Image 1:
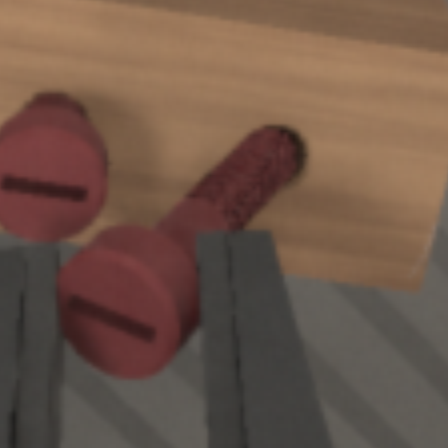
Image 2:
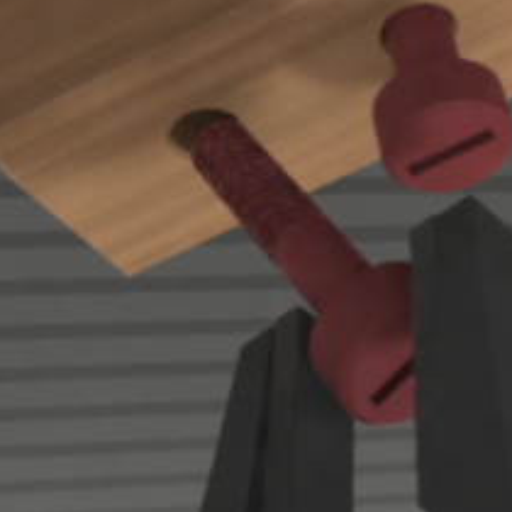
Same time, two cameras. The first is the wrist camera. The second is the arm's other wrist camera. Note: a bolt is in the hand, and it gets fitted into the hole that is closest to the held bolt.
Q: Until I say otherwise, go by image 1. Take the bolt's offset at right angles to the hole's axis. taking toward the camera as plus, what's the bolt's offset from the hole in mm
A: +0.9 mm
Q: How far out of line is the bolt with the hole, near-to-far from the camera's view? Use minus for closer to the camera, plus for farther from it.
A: -0.9 mm
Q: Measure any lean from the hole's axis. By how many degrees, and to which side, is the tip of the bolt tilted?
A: 25° to the right
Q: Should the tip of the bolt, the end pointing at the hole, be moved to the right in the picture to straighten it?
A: No
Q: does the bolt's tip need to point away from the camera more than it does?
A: no
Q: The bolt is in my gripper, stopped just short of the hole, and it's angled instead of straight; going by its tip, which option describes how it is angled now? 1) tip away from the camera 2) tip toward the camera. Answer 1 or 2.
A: 1
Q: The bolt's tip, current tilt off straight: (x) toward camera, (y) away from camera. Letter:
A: y
